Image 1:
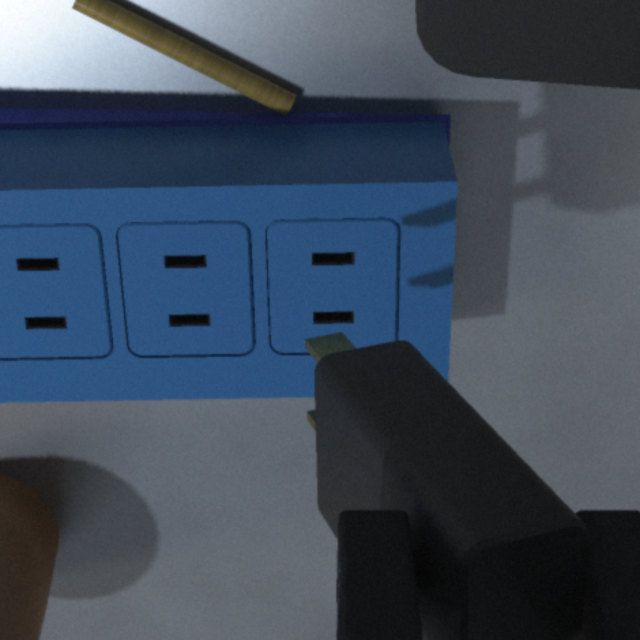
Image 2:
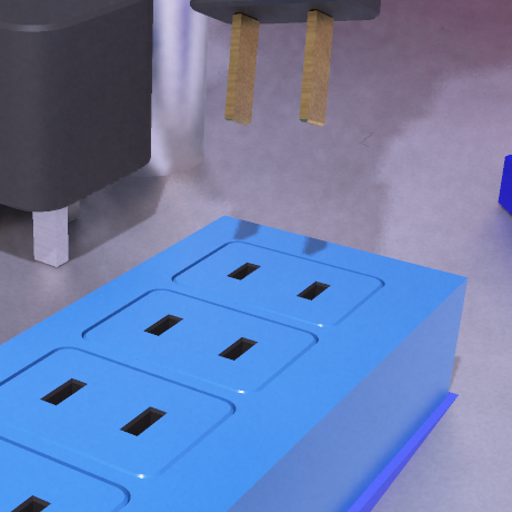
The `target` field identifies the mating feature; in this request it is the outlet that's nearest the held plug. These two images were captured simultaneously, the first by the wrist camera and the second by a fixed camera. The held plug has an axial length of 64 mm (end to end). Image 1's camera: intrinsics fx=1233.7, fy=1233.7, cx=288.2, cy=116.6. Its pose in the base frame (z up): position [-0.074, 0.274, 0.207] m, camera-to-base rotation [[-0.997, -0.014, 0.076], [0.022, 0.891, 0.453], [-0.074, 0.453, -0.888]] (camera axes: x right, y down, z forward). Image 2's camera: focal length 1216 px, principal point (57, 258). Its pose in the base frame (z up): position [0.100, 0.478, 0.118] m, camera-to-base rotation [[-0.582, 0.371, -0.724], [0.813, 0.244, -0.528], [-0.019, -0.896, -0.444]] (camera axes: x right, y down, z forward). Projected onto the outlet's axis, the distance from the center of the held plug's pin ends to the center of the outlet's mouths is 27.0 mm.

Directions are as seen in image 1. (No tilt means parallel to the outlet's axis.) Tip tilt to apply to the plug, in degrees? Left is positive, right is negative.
-20°
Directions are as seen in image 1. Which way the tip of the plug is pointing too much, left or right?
It points too much to the left.
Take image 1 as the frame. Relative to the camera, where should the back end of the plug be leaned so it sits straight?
Away from the camera
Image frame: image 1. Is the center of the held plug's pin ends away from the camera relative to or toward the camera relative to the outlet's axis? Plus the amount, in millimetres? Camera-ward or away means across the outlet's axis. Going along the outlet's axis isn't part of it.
toward, 2.4 mm
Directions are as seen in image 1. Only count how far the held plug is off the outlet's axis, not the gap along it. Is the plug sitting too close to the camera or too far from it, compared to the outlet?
Too close
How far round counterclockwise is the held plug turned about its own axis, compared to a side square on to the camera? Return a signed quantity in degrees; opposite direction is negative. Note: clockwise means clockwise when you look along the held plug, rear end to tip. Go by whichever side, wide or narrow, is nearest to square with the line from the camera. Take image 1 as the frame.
-32
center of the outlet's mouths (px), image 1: (333, 288)
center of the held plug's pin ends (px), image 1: (323, 374)
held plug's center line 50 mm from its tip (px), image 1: (467, 560)
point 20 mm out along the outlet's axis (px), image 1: (337, 358)
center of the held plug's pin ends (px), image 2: (274, 123)
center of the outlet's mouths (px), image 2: (278, 280)
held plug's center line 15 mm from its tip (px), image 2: (282, 27)
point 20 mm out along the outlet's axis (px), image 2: (290, 165)
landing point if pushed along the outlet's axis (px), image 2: (258, 281)
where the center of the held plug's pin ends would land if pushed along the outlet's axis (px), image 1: (319, 278)
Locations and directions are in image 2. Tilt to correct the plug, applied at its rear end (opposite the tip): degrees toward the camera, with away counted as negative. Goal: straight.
22°
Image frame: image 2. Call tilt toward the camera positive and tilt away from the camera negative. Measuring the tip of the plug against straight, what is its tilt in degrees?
+22°
